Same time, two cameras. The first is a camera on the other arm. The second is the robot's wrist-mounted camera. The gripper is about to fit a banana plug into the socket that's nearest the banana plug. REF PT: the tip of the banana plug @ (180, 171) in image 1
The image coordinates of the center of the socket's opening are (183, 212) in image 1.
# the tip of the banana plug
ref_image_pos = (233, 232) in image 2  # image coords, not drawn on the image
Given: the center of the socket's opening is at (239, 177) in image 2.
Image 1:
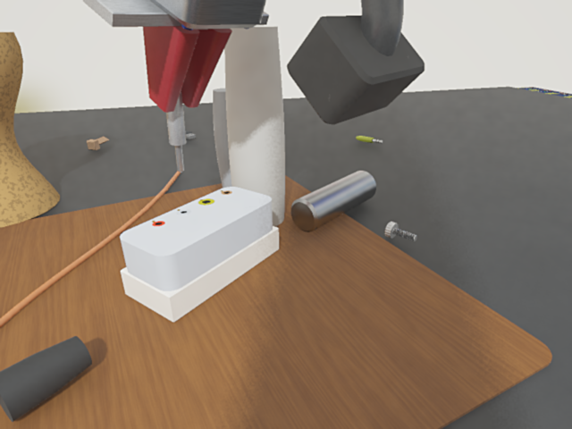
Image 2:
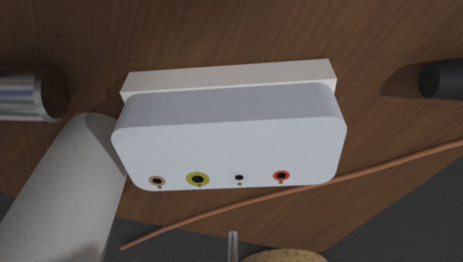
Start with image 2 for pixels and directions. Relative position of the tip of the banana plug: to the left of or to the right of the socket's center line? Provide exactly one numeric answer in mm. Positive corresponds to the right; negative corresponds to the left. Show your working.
Tip at (233, 232), socket at (239, 177)
Gap along the axis ≈ 26.6 mm
Pushed straight in, it lands at (233, 178)
Its miss has a component of 5.7 px to the left
Scale that way ≈ 2.13 px/mm
Offset = 5.7 / 2.13 = 2.7 mm
Answer: -2.7
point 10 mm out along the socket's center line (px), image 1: (181, 197)
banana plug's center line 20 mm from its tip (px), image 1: (177, 139)
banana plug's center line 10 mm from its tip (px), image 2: (233, 256)
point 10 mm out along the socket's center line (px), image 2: (239, 195)
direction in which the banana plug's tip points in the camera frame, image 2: [0.00, -0.65, 0.76]
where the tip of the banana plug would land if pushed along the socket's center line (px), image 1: (186, 210)

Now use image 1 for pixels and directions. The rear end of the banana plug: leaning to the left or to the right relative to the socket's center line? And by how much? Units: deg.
2 degrees right

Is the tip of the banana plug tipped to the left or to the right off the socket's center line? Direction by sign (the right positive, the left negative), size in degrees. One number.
-2

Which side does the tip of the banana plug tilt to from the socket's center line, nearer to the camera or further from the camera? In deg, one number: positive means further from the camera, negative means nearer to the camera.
4

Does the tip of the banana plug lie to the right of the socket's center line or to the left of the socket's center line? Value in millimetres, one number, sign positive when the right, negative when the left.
1.6
